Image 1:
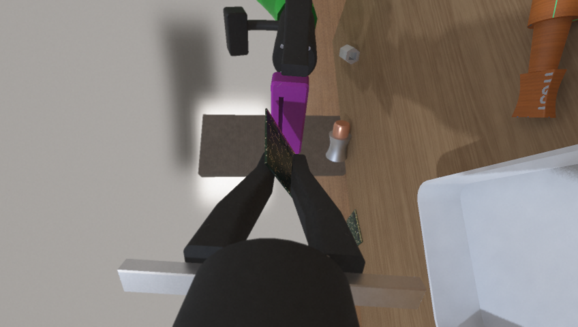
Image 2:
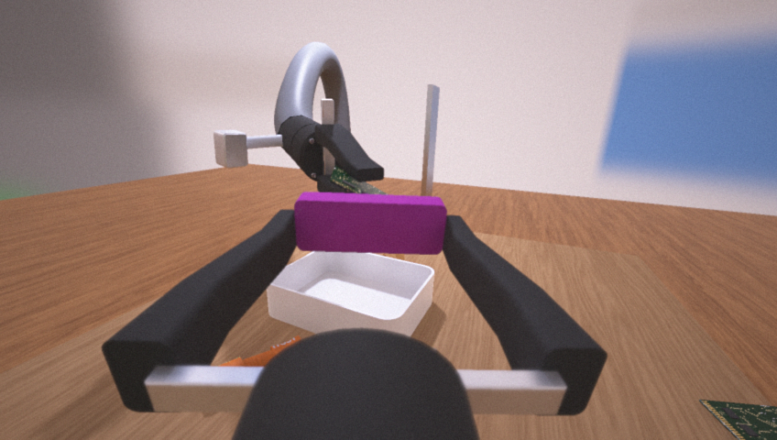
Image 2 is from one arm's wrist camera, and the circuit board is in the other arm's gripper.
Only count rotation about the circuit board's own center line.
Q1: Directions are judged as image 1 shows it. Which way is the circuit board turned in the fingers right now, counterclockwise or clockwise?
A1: Counterclockwise

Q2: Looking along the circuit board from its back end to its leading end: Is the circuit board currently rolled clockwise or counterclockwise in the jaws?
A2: Counterclockwise

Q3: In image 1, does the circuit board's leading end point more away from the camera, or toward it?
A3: Away

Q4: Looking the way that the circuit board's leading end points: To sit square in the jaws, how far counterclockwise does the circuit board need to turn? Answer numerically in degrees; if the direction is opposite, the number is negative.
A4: -28

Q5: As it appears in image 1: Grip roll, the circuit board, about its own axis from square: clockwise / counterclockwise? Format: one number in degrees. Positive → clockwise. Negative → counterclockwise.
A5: -28
